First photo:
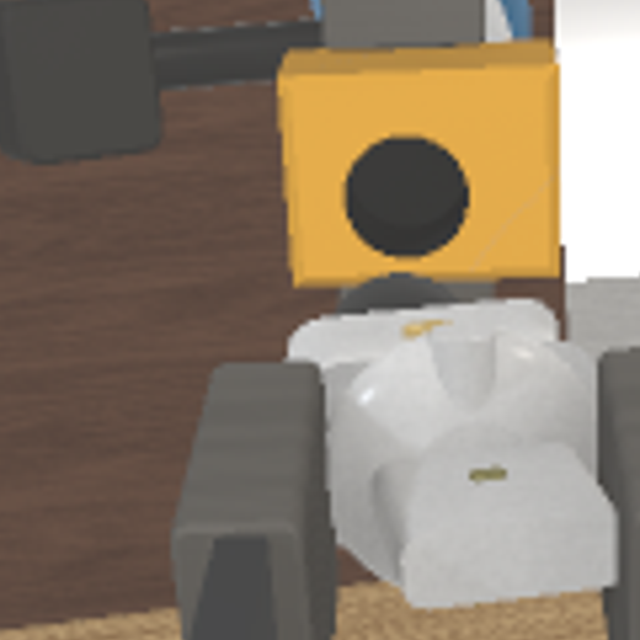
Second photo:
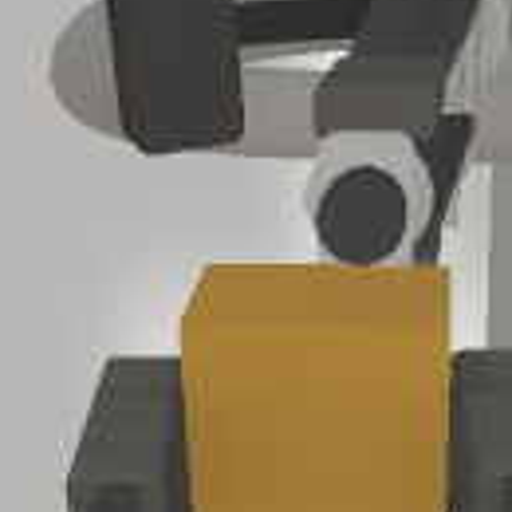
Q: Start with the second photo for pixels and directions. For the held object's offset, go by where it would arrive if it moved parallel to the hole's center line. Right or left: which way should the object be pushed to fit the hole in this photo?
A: It should be pushed to the right.
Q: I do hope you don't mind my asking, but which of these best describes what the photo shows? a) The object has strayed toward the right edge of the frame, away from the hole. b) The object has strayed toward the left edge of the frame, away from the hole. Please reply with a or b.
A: b
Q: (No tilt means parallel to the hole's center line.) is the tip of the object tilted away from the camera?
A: no
